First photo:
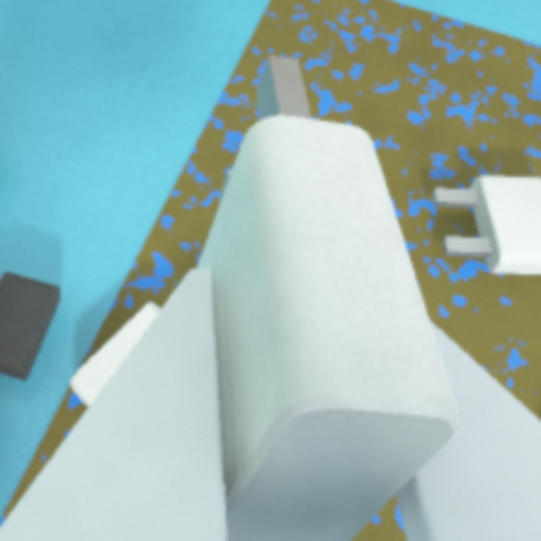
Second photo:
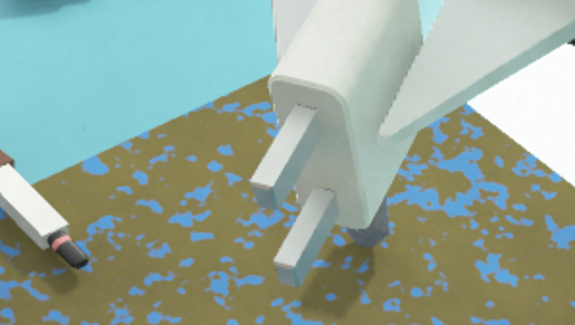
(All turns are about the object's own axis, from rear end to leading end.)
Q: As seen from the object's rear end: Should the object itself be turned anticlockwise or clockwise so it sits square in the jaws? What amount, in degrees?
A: 12° anticlockwise
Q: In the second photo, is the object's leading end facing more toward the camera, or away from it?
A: toward
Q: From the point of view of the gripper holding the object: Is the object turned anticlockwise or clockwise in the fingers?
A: clockwise
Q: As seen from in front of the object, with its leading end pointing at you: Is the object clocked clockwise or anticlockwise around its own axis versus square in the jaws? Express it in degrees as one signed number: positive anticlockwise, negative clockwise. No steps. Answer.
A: 12
